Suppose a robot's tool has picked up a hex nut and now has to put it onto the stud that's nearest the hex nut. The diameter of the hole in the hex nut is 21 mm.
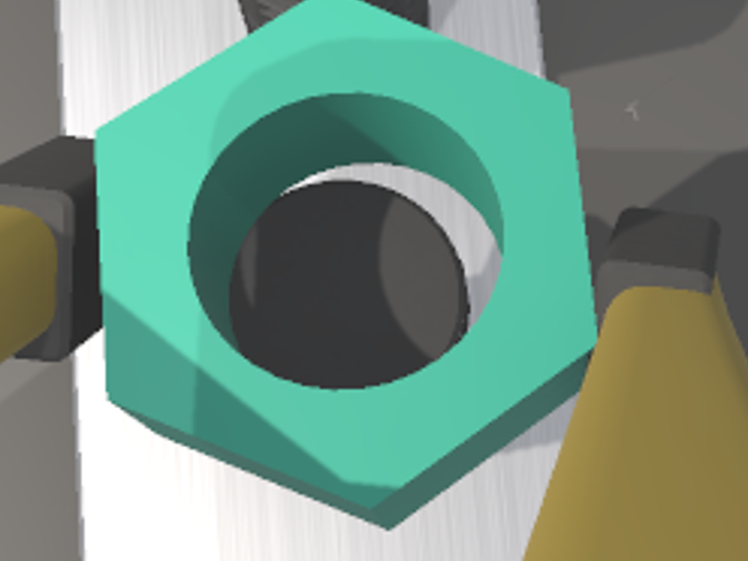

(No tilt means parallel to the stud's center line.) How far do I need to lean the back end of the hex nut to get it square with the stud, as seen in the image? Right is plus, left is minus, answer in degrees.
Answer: 3°
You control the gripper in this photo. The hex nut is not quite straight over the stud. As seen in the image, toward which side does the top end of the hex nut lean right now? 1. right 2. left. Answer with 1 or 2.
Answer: 2
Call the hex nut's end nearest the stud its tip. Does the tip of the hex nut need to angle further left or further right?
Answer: Further left
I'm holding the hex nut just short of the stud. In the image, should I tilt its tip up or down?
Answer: Up
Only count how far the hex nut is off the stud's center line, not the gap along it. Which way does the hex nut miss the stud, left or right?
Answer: right
